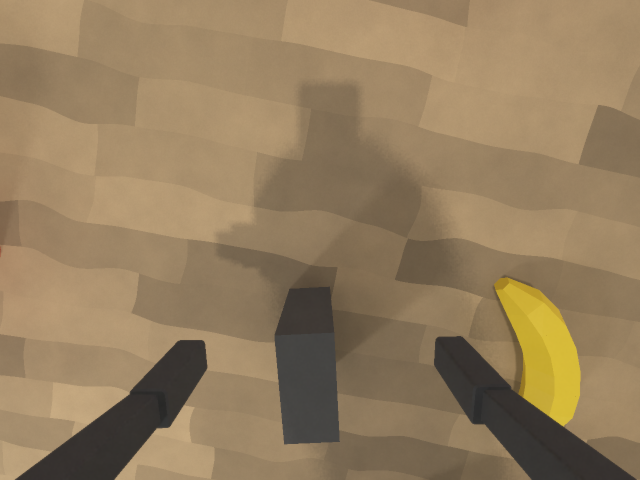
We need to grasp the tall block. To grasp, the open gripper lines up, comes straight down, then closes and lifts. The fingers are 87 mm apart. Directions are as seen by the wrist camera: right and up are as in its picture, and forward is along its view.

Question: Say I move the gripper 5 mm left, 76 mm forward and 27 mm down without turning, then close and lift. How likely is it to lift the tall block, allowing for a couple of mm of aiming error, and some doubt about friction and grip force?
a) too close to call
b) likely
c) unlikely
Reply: b

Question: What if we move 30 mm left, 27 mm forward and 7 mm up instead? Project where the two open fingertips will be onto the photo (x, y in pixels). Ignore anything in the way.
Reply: (166, 317) and (347, 314)

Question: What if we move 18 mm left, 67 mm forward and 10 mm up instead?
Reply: (222, 295) and (361, 293)

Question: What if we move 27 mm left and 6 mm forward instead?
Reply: (144, 348) and (360, 345)

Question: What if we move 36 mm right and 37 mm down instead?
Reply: (299, 452) and (527, 449)
